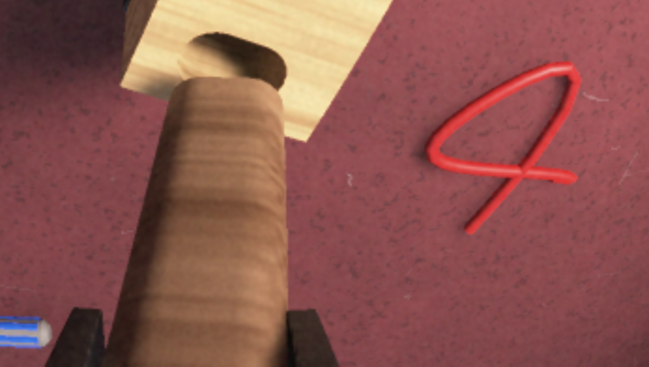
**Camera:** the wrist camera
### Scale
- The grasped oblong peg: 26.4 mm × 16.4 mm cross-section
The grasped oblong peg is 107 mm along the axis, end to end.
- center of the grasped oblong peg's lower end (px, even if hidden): (226, 106)
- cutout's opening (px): (233, 69)
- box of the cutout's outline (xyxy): [178, 32, 286, 103]
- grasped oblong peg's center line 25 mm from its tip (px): (218, 174)
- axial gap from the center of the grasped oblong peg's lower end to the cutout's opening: 10.3 mm
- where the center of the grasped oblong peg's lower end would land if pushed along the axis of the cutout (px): (222, 81)
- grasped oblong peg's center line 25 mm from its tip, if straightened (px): (236, 180)

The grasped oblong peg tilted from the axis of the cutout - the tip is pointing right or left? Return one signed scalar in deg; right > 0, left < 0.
+8

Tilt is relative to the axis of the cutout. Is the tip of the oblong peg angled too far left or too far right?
Too far right

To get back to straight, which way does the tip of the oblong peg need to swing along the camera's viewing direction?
Toward the camera

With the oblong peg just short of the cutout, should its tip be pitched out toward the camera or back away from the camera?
Out toward the camera

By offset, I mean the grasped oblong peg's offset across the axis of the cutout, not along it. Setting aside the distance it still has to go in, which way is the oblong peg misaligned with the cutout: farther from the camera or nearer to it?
Farther

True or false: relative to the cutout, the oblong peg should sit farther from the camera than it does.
False

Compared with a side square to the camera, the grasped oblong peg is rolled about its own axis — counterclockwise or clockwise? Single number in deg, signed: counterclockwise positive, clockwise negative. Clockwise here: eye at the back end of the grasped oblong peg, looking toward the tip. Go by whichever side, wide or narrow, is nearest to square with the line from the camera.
+4

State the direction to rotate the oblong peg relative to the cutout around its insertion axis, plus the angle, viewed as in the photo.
clockwise, 24°

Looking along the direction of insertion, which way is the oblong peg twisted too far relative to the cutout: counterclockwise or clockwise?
counterclockwise
